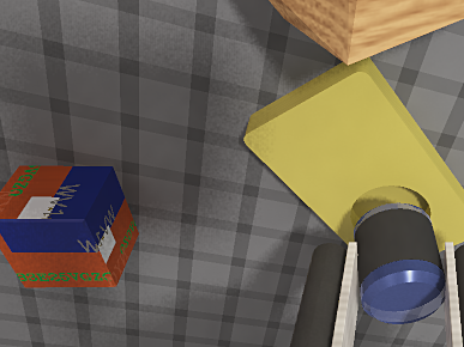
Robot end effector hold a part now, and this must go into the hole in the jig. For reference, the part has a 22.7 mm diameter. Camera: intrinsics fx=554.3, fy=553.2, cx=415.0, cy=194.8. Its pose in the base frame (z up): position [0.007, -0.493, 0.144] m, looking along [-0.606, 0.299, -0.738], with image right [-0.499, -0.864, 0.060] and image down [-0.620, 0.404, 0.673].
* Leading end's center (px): (392, 225)
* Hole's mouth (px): (390, 215)
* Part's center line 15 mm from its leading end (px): (399, 266)
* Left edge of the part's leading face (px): (360, 229)
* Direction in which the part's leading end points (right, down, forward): [-0.16, -0.70, 0.70]
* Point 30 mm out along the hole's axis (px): (393, 293)
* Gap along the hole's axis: 9.3 mm
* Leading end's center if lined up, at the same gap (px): (391, 237)
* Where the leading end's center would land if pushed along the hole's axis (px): (391, 203)

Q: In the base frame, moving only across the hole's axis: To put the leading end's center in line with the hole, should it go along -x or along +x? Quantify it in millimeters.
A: 4.3 mm -x

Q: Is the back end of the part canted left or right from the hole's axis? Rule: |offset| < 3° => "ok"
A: Right

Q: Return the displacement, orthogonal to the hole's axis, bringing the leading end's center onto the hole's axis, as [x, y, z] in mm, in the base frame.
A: [-4.3, 2.8, 0.0]

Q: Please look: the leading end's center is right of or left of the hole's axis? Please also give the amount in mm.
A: 0.3 mm right

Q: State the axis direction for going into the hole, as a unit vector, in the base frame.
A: [0.00, 0.00, -1.00]

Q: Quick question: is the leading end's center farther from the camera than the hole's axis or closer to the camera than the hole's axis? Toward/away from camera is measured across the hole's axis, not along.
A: Closer

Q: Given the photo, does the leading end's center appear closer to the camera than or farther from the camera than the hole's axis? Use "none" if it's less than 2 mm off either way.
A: Closer

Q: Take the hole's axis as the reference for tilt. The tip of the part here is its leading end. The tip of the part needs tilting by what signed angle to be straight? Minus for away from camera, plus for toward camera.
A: -3°

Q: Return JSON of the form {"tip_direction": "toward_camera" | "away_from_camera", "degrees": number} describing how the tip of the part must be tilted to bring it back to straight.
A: {"tip_direction": "away_from_camera", "degrees": 3}
